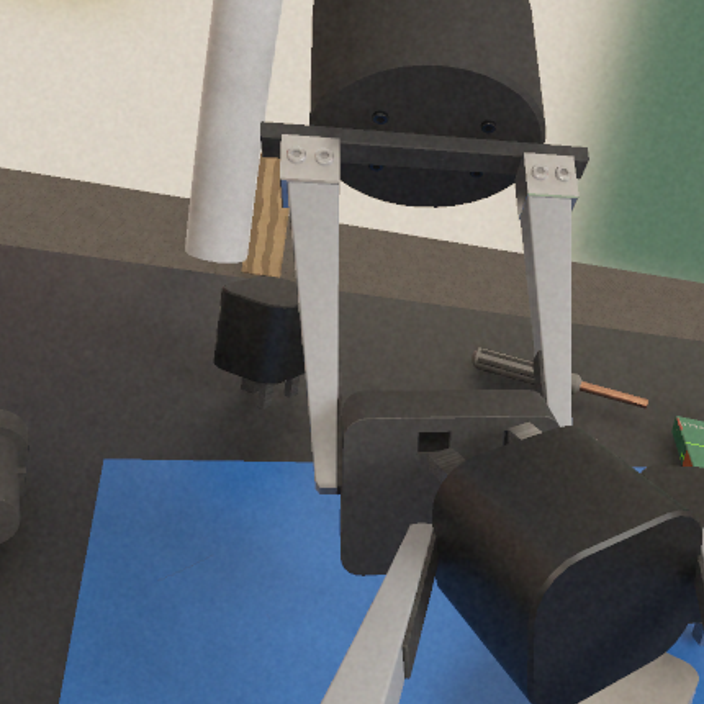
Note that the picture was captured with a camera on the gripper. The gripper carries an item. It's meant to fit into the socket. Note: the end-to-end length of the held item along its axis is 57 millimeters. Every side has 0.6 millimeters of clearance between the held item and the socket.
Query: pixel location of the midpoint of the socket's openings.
(474, 474)

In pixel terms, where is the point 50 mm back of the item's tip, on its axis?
(600, 592)

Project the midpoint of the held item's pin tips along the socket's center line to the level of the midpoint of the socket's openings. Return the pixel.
(475, 460)

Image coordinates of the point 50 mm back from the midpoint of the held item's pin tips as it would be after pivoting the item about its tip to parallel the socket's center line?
(520, 595)

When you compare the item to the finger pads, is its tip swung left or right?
left

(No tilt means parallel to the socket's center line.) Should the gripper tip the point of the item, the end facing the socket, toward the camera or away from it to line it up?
Away from it

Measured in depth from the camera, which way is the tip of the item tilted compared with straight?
Toward the camera

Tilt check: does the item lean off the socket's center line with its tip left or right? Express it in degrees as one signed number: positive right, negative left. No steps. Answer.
-18

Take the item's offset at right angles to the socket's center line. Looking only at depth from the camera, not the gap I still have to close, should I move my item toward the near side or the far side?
Toward the far side.

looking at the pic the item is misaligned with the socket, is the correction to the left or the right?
to the left

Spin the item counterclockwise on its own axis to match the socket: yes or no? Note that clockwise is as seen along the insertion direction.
no

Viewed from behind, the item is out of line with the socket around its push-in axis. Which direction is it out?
Counterclockwise
